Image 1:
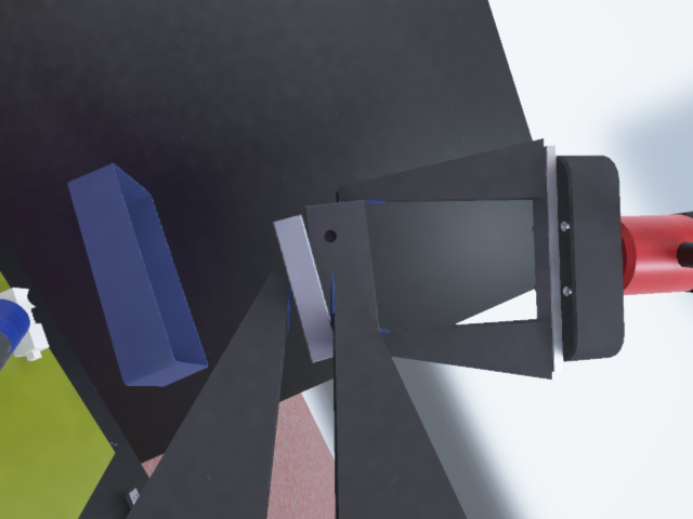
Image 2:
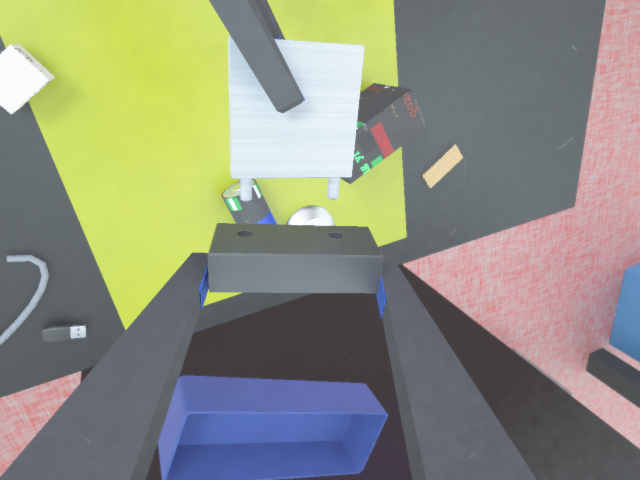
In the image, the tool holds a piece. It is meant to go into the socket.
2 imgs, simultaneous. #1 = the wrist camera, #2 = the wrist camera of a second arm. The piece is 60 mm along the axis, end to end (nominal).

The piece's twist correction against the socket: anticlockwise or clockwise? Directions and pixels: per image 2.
The twist correction is clockwise.

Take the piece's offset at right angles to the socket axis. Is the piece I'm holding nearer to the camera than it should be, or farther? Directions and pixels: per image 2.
It's farther than it should be.

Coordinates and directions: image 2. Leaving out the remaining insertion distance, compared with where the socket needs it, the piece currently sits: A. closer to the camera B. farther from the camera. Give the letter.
B

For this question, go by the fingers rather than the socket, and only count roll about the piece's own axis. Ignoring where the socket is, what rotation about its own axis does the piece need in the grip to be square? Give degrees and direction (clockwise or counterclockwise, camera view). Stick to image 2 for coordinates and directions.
18.0° clockwise

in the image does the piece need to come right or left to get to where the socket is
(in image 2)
right

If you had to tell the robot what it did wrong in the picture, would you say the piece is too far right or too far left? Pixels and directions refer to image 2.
I'd say it's too far left.
